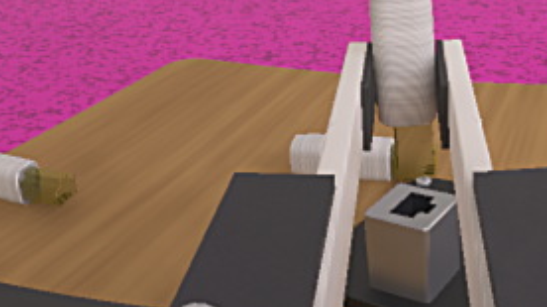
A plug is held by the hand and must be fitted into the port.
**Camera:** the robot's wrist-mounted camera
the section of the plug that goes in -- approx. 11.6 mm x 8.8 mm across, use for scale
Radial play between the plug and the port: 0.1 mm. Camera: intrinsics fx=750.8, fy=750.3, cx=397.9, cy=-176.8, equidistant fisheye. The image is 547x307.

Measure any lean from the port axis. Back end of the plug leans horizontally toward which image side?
Left
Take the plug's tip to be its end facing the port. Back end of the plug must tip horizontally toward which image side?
Right
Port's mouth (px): (412, 204)
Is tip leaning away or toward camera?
away
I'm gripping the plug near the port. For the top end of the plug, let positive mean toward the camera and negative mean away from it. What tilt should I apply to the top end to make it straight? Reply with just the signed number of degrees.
-3
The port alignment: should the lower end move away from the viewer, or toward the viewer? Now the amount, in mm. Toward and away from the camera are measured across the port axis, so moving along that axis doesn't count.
0.0 mm
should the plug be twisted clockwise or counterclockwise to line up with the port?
clockwise
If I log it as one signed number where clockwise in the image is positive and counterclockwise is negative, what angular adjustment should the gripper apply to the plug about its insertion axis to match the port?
29°
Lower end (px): (411, 168)
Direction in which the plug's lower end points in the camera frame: [0.06, 1.00, 0.08]
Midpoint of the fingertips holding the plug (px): (405, 69)
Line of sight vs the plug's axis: 59°
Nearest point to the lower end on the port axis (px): (411, 168)
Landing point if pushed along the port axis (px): (412, 204)
